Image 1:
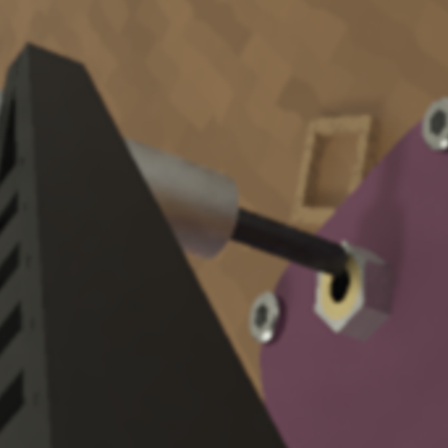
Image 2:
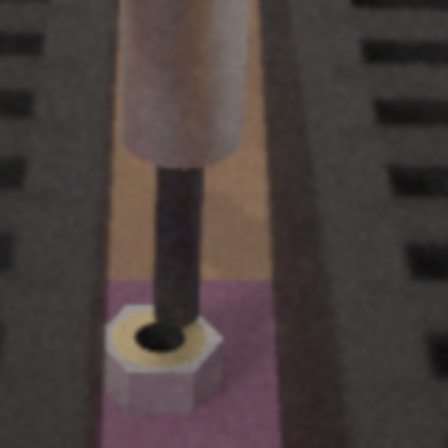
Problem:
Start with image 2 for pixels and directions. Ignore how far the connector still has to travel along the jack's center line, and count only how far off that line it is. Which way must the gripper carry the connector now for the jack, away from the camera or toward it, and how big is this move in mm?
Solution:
Toward the camera, 2.4 mm.
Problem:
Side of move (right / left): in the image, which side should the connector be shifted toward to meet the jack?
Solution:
Left
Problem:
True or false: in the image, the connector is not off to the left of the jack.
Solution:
True
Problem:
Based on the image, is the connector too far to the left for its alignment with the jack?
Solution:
No
